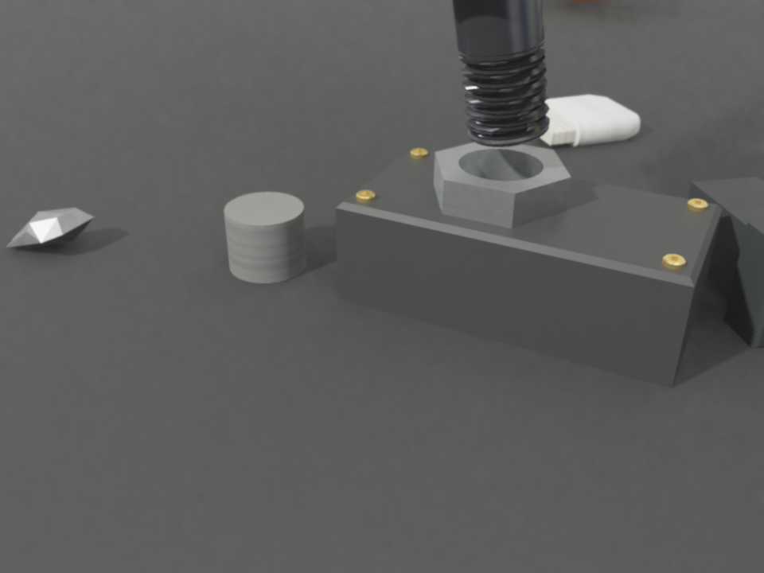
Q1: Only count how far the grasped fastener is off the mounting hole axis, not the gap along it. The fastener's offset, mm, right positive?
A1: 1.2 mm

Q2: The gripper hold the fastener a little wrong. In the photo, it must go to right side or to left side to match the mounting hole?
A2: Left side

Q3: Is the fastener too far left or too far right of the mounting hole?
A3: right

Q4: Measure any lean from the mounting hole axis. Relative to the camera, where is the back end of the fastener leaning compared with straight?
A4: Toward the camera

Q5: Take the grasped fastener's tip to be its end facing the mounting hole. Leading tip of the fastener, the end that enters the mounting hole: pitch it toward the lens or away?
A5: Toward the lens

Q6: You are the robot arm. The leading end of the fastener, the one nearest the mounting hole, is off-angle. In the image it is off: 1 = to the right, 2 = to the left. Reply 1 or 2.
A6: 1
